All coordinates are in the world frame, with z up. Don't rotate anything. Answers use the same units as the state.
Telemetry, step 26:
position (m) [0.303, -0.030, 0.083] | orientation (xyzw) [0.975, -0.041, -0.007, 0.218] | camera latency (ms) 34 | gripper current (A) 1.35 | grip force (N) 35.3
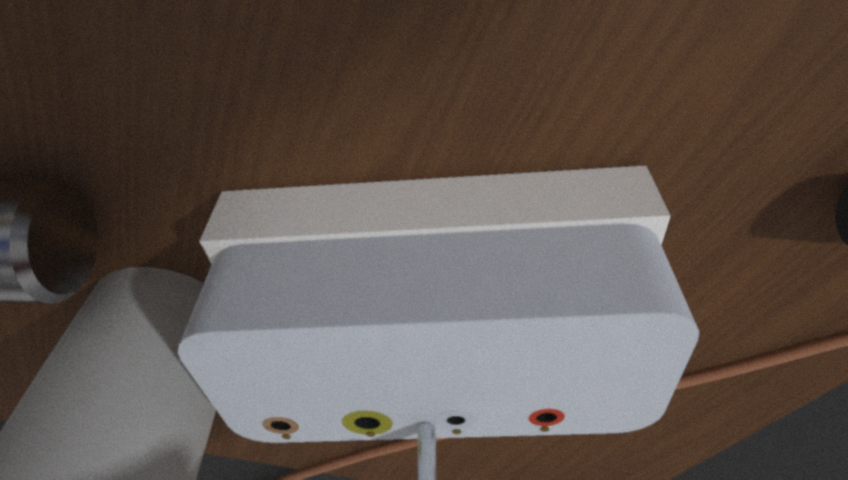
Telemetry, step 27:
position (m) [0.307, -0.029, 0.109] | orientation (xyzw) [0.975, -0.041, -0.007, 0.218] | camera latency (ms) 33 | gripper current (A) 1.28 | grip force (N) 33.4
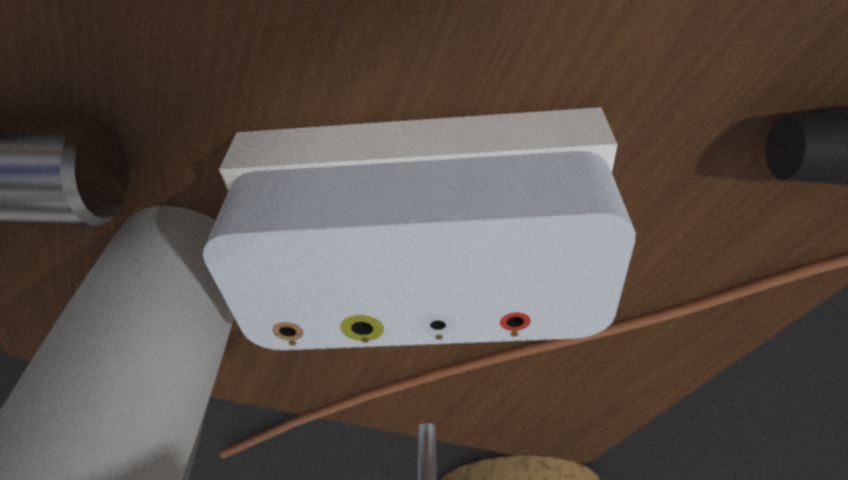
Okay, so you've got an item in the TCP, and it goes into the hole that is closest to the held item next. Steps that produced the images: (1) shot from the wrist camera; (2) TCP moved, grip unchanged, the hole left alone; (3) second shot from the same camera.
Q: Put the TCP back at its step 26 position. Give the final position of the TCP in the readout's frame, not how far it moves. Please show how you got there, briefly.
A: Now at [0.307, -0.029, 0.109]
Move by [-0.004, -0.001, -0.026]
x: 0.307 - 0.004 = 0.303
y: -0.029 - 0.001 = -0.030
z: 0.109 - 0.026 = 0.083
=> [0.303, -0.030, 0.083]
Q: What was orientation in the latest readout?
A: [0.975, -0.041, -0.007, 0.218]
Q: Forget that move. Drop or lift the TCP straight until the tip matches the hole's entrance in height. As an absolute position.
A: [0.307, -0.029, 0.082]
